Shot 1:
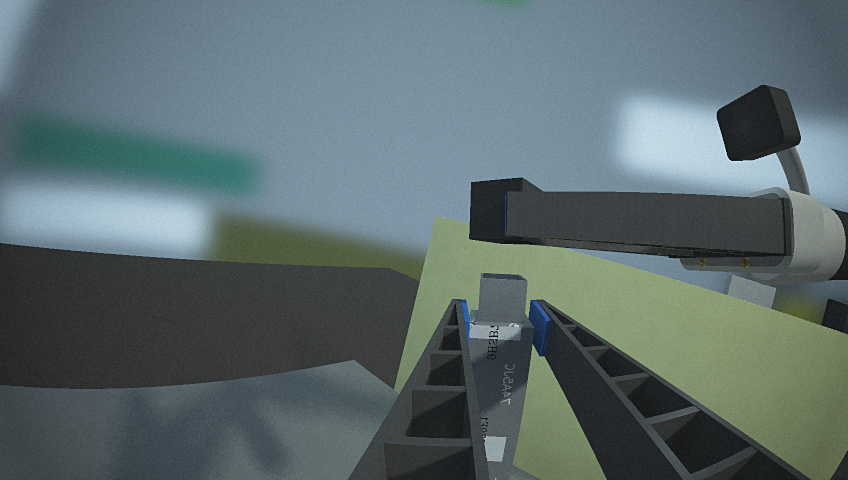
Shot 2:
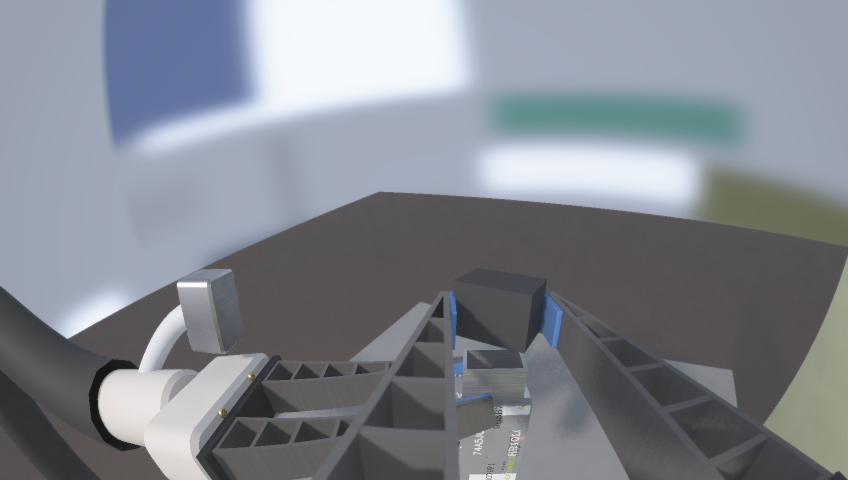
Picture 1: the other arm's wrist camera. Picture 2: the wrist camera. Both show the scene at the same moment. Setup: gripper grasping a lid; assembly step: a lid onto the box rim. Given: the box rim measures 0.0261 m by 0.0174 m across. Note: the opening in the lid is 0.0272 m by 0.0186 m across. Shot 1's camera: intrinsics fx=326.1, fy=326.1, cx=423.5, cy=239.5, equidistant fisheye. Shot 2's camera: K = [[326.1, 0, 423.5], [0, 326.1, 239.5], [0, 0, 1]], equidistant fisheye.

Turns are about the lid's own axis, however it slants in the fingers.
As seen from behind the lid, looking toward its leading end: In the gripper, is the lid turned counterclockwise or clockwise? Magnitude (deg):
Clockwise, 31 degrees
